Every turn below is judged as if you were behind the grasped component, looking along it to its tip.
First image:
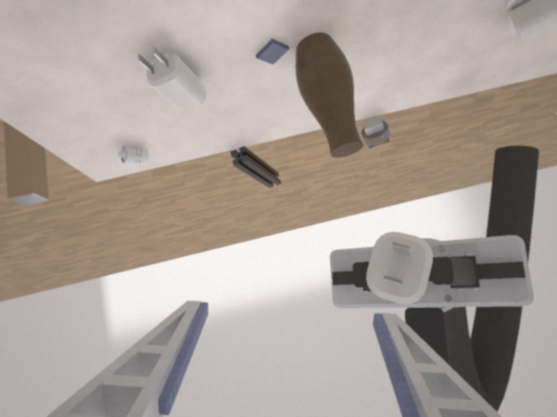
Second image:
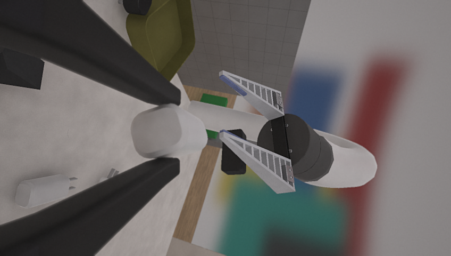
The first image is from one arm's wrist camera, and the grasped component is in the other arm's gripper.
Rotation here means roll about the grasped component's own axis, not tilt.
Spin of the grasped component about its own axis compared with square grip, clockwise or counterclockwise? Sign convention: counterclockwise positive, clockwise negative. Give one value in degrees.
18.6

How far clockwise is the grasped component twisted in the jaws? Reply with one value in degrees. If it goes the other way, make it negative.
-18.6
